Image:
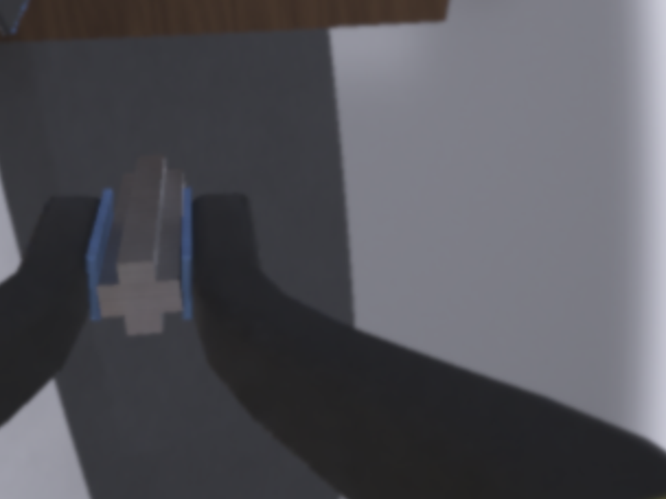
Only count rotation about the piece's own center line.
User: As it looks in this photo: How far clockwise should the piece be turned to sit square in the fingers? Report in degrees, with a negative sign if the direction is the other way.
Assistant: +5
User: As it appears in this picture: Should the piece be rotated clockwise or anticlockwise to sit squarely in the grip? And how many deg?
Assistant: Clockwise, 5°
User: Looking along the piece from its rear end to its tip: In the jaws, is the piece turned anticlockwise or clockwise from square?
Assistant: Anticlockwise
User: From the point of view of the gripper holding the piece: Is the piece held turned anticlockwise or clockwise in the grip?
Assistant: Anticlockwise
